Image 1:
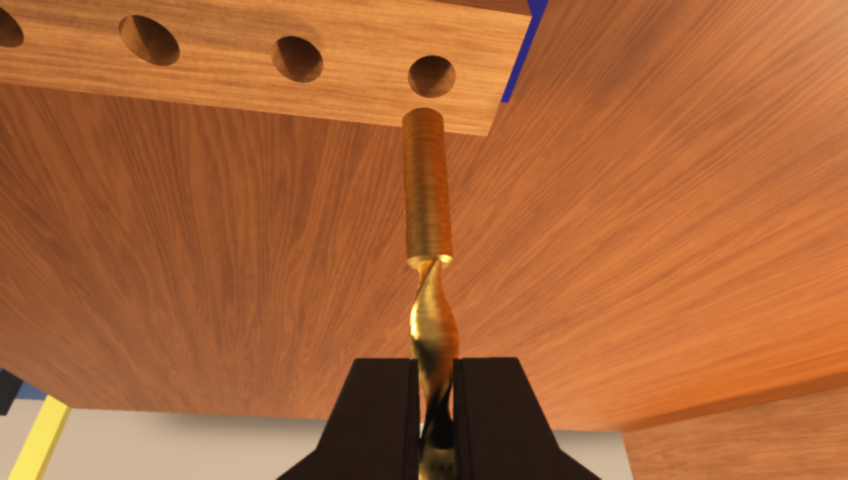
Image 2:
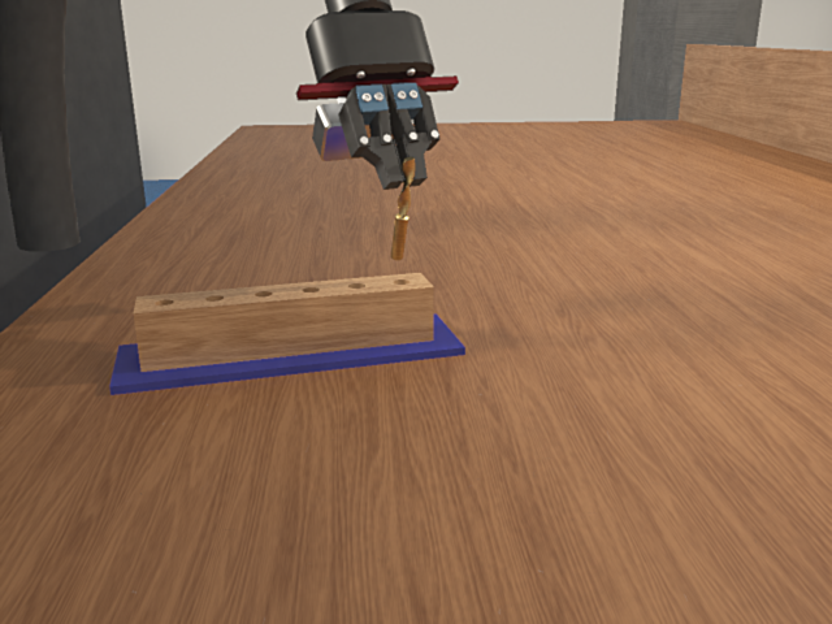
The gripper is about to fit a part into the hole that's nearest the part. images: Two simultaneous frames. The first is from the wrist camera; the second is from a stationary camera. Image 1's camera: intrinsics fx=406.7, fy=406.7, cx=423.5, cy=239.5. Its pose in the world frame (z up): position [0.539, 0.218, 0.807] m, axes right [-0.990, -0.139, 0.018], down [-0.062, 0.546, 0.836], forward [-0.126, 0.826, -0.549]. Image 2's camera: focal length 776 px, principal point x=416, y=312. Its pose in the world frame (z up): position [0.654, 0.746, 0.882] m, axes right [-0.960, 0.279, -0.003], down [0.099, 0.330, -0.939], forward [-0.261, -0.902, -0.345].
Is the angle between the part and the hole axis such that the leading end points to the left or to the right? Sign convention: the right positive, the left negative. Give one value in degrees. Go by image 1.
-1

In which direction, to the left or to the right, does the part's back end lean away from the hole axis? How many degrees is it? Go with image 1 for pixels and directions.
right, 1°

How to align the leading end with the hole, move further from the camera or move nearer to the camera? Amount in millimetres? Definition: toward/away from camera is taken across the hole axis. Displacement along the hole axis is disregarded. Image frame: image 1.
further, 2 mm

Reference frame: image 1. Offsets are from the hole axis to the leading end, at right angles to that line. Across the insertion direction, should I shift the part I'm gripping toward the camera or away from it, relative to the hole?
I should shift it away from the camera.

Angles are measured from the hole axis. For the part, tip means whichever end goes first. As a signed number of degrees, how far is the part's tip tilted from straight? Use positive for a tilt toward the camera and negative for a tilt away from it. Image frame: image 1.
+15°

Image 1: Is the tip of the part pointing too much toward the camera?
Yes
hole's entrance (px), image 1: x=431, y=77
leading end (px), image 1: x=422, y=117
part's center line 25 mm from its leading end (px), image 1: x=428, y=233
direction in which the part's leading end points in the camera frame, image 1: [-0.05, -0.95, 0.32]
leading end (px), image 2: x=396, y=258
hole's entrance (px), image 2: x=401, y=282
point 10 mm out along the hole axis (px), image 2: x=401, y=267
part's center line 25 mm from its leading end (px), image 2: x=401, y=223
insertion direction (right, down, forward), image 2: [0.00, 0.94, 0.34]
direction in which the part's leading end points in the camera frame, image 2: [-0.13, 0.83, 0.54]
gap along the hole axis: 16 mm
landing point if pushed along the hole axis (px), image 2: x=396, y=281
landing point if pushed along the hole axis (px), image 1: x=421, y=69

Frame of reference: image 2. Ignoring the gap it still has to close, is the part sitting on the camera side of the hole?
No

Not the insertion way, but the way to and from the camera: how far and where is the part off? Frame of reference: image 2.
1 mm too far from the camera
